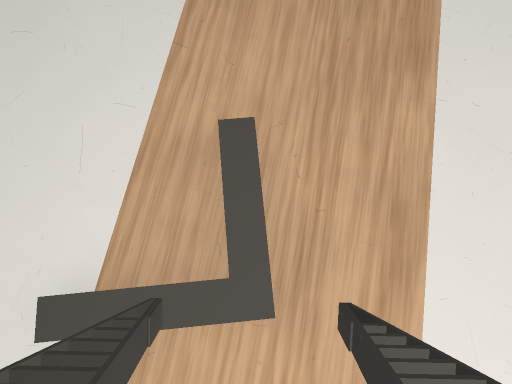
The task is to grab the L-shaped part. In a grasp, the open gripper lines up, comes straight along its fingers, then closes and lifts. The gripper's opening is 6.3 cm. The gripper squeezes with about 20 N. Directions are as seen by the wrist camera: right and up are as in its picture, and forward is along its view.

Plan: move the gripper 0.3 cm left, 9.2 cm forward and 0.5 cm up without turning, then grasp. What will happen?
It's held firmly, and lifts cleanly.

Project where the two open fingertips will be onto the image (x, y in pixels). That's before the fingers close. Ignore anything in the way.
(199, 250) and (296, 253)

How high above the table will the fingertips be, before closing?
1.1 cm

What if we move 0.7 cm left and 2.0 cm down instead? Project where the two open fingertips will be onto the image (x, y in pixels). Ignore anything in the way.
(143, 366) and (319, 370)

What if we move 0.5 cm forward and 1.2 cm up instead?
(166, 275) and (334, 279)

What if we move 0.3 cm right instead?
(171, 311) and (346, 315)

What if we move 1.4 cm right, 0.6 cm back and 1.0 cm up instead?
(198, 289) and (383, 293)
